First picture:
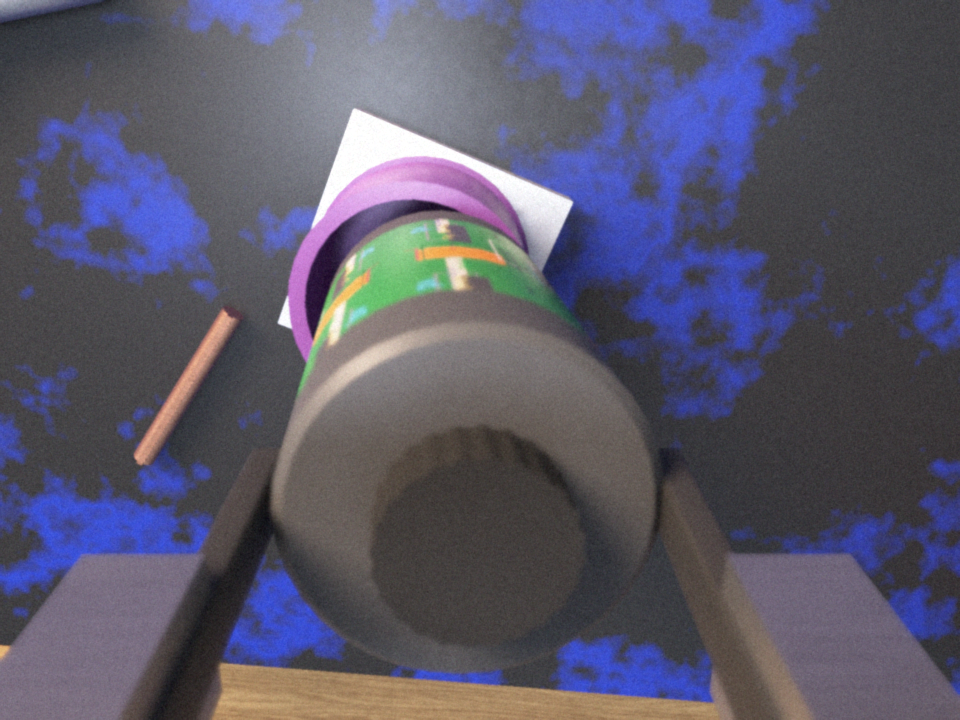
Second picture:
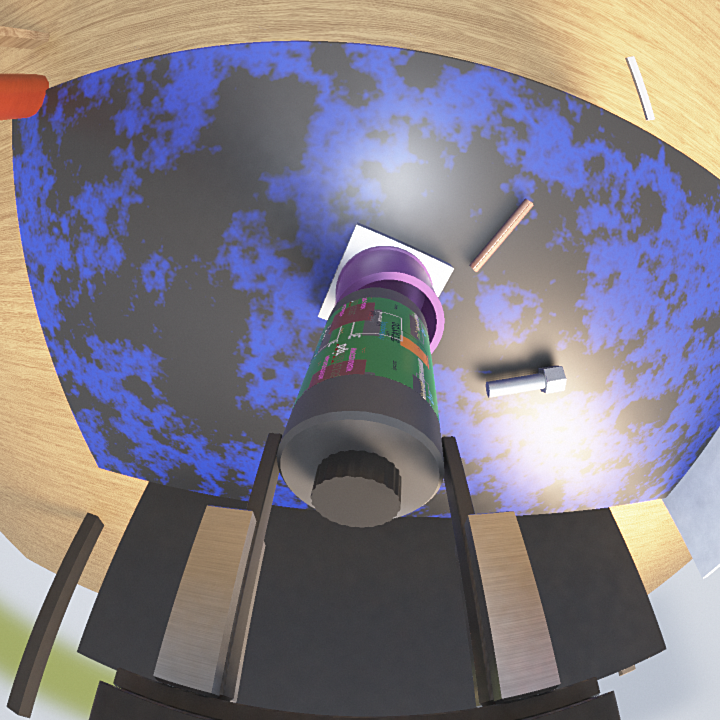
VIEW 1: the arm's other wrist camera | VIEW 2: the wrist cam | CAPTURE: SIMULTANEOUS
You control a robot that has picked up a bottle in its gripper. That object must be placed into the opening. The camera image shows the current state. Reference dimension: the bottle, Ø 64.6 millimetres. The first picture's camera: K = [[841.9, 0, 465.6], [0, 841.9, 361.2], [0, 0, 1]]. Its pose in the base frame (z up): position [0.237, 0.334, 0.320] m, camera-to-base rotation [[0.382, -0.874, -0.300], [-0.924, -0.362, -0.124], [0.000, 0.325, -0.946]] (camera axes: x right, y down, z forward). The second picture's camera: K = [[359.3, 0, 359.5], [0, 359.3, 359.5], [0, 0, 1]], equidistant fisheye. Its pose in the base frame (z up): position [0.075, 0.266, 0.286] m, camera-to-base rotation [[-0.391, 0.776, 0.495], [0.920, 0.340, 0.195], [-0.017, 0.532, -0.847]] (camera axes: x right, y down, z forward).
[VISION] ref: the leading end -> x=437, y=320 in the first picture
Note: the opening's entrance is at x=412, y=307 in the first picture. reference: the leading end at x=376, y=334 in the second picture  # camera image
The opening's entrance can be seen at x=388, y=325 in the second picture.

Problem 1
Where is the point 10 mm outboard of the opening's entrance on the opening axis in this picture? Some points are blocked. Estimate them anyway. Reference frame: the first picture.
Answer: x=410, y=316
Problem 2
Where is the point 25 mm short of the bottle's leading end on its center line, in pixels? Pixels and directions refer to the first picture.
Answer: x=442, y=347
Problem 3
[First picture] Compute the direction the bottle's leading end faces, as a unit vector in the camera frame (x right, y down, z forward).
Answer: [-0.08, -0.32, 0.94]
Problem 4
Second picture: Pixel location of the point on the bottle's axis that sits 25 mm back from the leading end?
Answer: x=374, y=354
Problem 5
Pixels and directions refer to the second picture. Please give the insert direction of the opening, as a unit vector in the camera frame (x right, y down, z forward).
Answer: [0.02, -0.53, 0.85]
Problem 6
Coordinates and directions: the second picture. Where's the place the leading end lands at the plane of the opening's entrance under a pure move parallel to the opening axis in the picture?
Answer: x=376, y=324
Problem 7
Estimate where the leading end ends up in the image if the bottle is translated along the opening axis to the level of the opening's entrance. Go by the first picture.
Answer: x=439, y=308
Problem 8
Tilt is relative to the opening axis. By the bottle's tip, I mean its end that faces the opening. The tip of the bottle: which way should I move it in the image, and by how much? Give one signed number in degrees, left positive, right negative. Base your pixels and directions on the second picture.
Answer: 5°
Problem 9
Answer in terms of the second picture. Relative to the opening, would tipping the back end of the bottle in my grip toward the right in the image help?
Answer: Yes
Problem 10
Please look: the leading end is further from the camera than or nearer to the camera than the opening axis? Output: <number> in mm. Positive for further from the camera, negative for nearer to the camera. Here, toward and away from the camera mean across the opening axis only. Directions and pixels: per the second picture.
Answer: -1.5
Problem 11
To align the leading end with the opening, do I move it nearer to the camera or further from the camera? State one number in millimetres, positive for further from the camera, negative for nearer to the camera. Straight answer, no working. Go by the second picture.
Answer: 1.5
